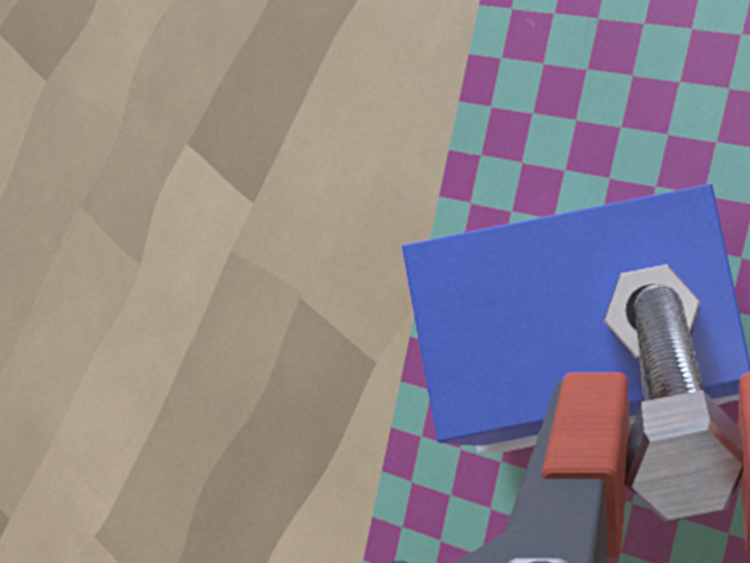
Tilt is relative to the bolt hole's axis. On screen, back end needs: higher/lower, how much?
Higher, 33°
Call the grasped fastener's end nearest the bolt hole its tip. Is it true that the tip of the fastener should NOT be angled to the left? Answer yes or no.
yes
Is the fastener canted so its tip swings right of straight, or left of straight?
Left
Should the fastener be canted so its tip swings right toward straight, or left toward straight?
Right
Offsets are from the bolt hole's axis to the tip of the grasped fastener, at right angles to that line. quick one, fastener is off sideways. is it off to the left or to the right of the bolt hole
to the right
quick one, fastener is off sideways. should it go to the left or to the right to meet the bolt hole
to the left
